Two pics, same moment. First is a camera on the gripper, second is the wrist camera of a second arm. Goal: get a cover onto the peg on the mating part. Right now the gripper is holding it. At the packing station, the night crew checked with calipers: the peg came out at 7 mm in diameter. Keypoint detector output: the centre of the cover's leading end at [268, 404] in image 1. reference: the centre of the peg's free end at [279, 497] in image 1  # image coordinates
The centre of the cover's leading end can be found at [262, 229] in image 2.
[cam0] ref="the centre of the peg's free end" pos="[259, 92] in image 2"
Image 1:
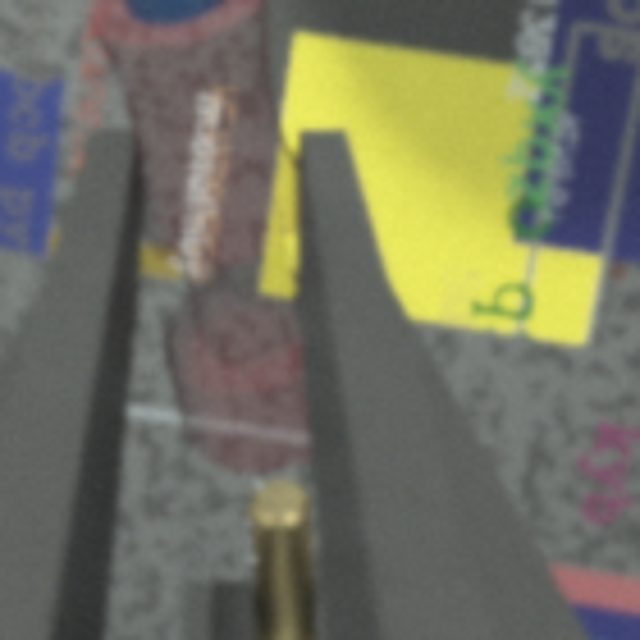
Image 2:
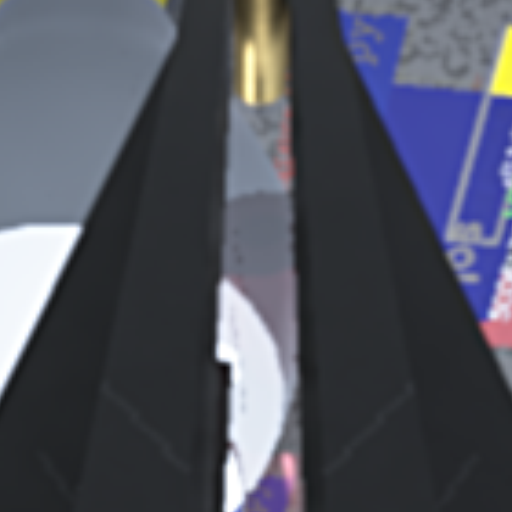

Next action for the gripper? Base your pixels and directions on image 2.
Swing the cover's back end 7° to the left and 6° further from the camera, pivoting on its leading end. Move the cover 0.5 mm to the left and 5.2 mm further from the camera. Then slide it straight on.
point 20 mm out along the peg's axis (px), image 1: [270, 349]
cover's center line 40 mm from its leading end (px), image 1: [199, 94]
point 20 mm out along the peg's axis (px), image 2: [258, 223]
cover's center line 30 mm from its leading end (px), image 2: [286, 433]
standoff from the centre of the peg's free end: 17.0 mm
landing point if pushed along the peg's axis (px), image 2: [263, 115]
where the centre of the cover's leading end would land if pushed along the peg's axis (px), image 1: [276, 532]
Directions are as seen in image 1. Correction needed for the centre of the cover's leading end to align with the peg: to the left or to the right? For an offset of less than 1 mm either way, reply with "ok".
ok
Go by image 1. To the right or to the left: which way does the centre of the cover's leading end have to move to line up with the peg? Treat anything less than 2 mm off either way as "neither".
neither
